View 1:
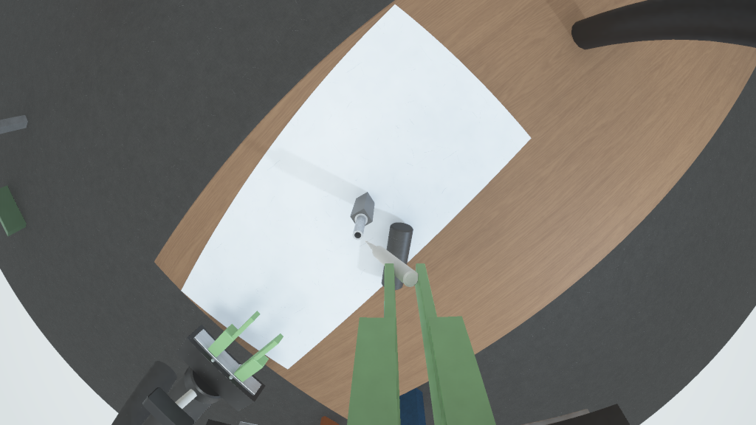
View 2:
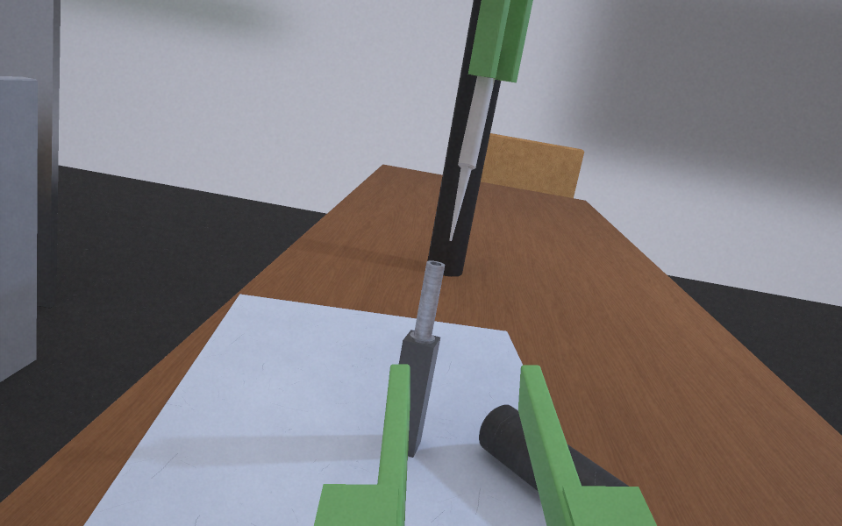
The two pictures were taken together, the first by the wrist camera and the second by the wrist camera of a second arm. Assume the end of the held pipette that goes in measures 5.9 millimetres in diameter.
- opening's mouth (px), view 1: (357, 235)
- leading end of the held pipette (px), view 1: (365, 241)
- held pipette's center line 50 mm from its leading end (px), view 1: (381, 254)
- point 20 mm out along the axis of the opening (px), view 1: (355, 244)
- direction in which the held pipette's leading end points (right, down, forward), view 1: [-0.29, -0.12, 0.95]
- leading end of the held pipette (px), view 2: (450, 241)
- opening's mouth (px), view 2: (435, 263)
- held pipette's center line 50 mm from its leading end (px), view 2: (469, 152)
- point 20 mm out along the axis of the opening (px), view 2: (442, 227)
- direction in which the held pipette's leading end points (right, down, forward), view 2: [-0.22, 0.97, -0.09]
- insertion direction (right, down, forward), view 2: [-0.17, 0.95, 0.27]
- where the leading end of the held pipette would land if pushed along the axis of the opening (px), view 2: (446, 262)
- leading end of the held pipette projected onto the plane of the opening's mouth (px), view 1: (366, 235)
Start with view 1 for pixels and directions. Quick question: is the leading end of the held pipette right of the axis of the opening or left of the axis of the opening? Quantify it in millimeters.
right, 8 mm
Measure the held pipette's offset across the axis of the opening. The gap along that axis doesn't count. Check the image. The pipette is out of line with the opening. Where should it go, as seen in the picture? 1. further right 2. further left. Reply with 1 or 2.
2
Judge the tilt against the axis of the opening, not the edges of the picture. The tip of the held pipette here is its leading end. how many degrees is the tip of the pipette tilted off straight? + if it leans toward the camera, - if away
-15.6°
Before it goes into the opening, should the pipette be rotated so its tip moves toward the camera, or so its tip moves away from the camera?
It should be rotated so its tip moves toward the camera.
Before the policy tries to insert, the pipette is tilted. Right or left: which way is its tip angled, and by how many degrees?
Left, 14.5 degrees
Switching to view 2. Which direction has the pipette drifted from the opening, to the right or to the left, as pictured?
It has drifted to the right.
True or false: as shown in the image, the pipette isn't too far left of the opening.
True
